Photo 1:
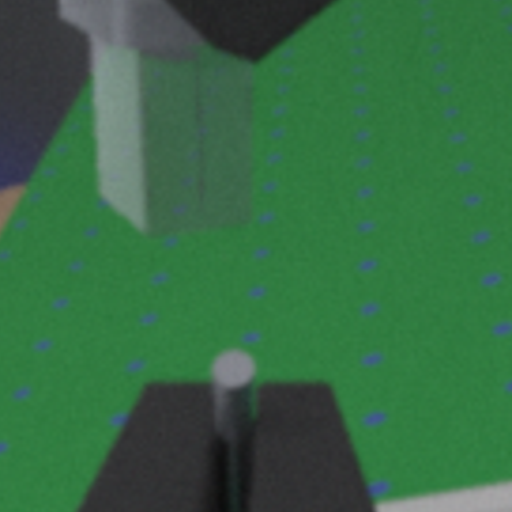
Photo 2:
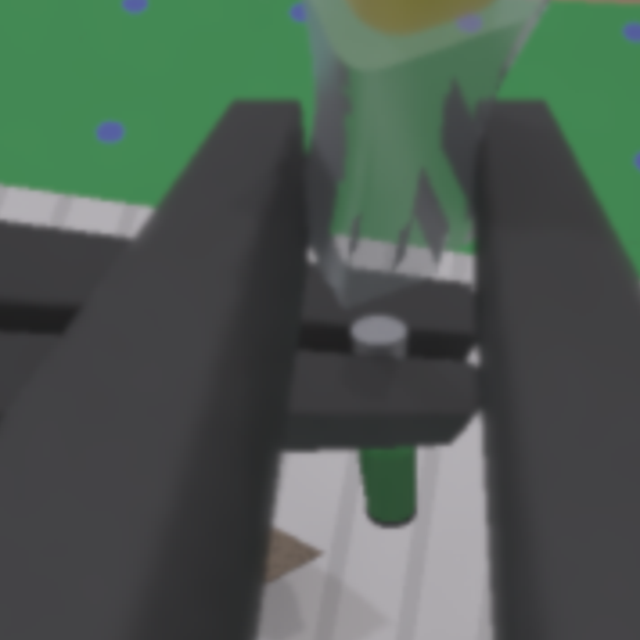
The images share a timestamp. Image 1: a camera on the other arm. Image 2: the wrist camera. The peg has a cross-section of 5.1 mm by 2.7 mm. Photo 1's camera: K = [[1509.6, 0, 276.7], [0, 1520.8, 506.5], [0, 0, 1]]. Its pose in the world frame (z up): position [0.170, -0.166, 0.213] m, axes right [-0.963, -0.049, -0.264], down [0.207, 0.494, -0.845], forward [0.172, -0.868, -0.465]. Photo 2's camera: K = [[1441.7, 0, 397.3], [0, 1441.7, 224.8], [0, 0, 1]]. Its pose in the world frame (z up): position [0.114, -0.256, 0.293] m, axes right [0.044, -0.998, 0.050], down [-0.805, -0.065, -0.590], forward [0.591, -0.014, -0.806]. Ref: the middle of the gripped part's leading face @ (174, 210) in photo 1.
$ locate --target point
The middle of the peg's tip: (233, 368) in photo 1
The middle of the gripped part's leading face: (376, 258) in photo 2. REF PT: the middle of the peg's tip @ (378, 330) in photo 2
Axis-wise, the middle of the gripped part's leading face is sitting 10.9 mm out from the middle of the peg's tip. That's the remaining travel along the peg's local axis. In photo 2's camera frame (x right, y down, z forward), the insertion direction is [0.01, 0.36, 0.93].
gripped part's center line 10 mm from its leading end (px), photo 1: (169, 44)
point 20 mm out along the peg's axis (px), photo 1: (228, 62)
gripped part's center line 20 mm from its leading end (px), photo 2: (390, 171)
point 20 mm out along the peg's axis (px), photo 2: (373, 261)
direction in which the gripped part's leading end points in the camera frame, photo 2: [-0.07, 0.36, 0.93]
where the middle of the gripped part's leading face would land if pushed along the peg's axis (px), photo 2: (379, 295)
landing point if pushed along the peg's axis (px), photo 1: (180, 368)
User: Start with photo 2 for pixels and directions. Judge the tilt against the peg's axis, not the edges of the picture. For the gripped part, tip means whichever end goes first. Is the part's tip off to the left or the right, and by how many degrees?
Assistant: The left, 4°
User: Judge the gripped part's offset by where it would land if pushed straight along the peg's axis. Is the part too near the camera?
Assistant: No
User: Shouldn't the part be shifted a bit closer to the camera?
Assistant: Yes
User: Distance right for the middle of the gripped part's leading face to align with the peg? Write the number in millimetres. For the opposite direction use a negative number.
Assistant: -0.3
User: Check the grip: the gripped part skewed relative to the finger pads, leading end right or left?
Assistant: left
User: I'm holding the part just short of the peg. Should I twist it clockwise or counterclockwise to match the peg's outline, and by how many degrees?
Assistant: Clockwise, 23 degrees.
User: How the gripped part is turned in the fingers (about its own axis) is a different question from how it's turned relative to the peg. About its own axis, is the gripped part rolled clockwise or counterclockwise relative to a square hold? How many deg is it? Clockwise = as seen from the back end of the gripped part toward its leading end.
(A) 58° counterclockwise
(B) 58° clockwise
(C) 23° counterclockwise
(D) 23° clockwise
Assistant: C
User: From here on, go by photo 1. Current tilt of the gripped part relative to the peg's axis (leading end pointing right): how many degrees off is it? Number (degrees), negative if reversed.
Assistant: 0
